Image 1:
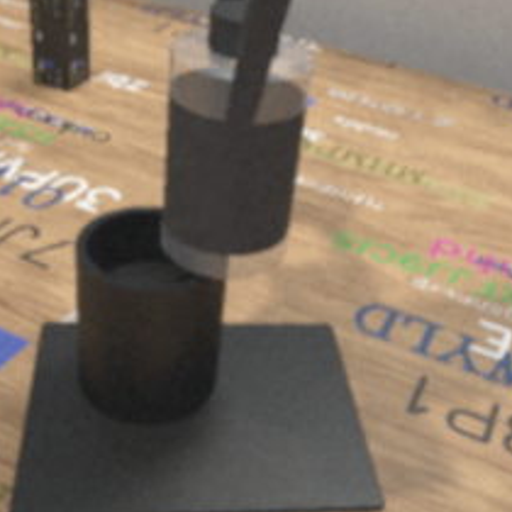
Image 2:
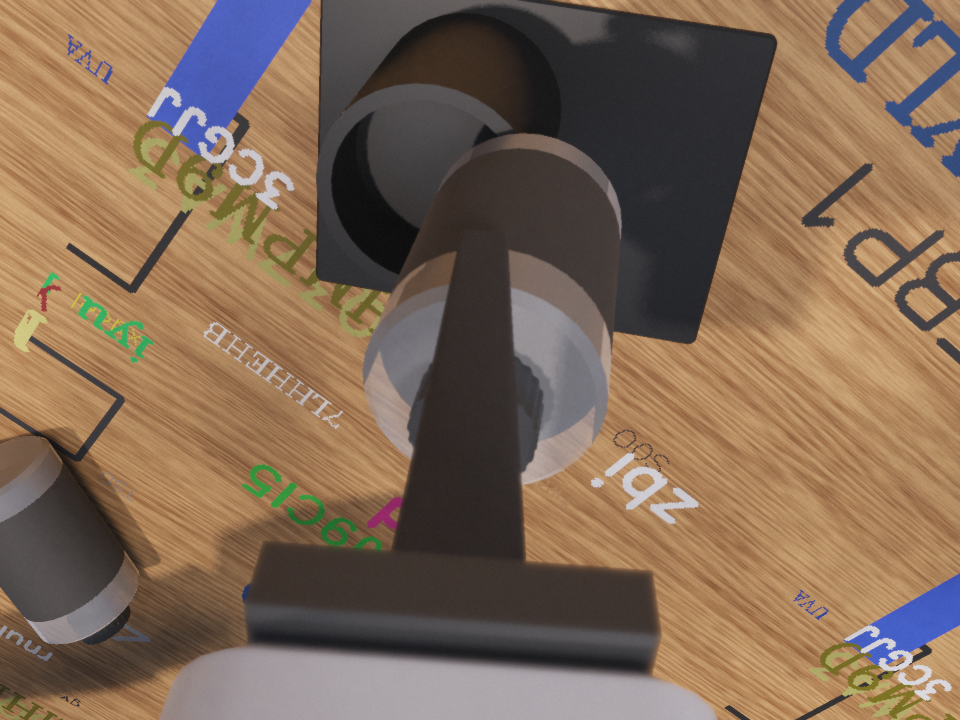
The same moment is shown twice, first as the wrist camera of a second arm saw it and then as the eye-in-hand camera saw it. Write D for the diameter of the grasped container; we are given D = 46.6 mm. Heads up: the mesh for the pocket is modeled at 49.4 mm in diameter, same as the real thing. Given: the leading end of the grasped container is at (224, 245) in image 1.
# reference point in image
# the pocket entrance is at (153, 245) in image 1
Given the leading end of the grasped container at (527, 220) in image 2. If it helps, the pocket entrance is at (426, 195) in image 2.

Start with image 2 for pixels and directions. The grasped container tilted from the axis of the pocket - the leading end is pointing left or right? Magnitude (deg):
0.0°
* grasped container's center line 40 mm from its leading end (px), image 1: (233, 150)
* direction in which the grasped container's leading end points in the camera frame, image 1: [-0.11, 0.83, 0.55]
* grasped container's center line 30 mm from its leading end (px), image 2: (512, 277)
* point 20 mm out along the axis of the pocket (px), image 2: (409, 230)
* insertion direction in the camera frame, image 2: [0.15, -0.54, 0.83]
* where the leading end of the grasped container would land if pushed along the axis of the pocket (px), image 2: (528, 217)
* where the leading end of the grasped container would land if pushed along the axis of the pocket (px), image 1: (223, 248)
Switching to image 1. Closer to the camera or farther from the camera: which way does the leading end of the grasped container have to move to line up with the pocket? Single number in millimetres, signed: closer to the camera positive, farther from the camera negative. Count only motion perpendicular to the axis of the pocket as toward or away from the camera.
0.7
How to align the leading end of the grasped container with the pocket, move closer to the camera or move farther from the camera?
closer
